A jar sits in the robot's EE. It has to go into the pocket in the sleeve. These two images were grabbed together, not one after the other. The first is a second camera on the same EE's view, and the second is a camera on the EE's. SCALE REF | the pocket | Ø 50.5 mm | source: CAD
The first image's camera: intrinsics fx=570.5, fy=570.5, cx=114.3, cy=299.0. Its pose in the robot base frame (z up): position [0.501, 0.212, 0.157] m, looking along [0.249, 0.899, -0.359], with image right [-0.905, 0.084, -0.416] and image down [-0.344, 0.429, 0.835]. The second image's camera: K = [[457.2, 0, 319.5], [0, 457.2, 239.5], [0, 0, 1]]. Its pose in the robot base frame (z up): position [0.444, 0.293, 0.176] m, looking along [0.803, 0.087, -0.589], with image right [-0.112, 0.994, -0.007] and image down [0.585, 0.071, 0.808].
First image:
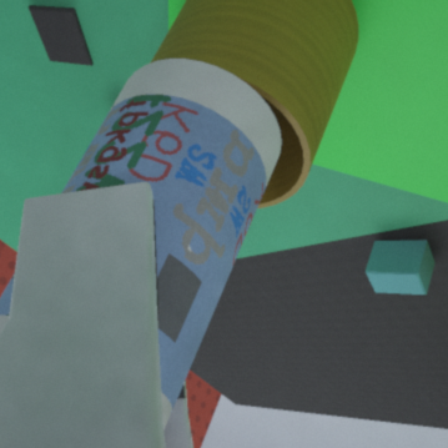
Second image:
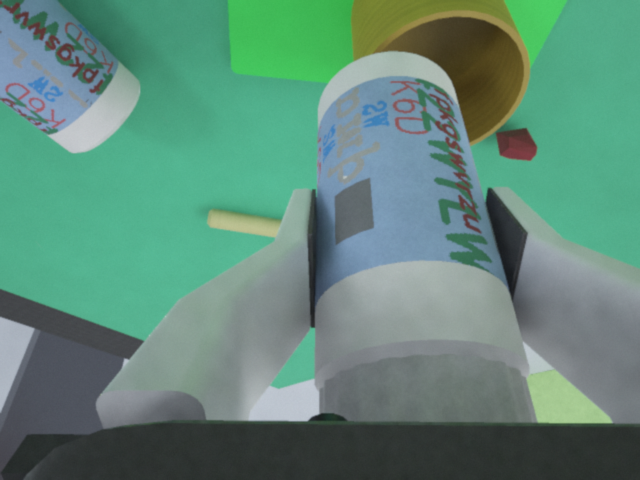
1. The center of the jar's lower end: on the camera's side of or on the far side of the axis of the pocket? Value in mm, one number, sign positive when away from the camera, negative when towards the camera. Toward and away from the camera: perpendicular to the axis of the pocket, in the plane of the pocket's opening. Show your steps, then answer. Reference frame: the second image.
The second image: leading end at (385, 110), pocket at (440, 94)
The first image: leading end at (200, 123), pocket at (213, 147)
Let g be the gap along the axis, d the offset away from the second image's camera, and s the offset to the right in the second image
s ≈ -17.3 mm
In the second image it looks -0.4 mm out along the axis: 0.62 g + 0.78 d + 0.07 s = -0.4
In the first image it looks -5.3 mm across the axis (right is positive): -0.8 d + 0.6 s = -5.3
Solving: g = 9.3 mm, d = -6.4 mm
So: -6.4
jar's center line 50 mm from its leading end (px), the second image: (401, 241)
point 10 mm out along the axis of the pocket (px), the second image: (445, 114)
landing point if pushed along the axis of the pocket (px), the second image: (383, 91)
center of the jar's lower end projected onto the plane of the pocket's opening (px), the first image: (213, 97)
